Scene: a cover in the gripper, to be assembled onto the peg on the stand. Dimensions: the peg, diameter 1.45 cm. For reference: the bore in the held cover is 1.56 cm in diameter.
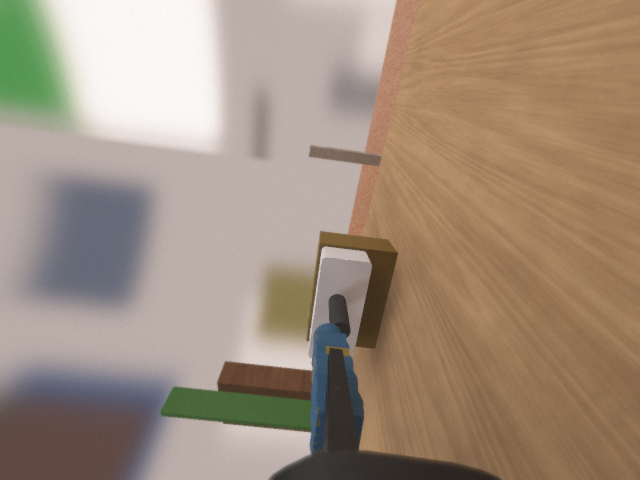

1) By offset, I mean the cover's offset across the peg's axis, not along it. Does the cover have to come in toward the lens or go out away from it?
out
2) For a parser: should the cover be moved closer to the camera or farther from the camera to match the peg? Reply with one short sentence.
It should be moved farther from the camera.
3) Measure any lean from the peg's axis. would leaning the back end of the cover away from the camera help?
yes
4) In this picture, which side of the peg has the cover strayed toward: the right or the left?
It has strayed toward the left.
